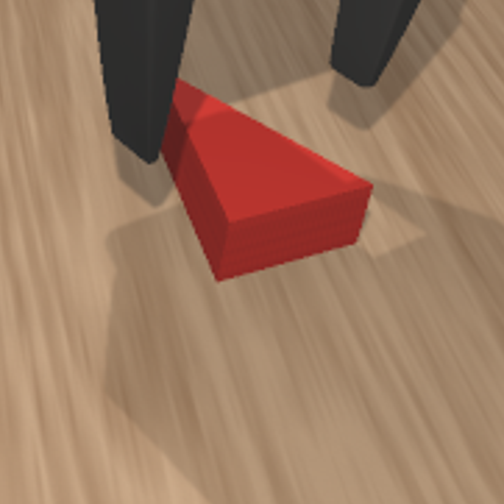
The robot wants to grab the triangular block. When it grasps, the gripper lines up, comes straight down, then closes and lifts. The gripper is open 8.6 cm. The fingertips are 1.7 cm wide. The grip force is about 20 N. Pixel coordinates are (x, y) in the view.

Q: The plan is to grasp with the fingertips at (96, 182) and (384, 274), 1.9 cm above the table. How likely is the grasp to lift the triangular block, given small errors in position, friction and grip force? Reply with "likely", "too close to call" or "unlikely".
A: too close to call
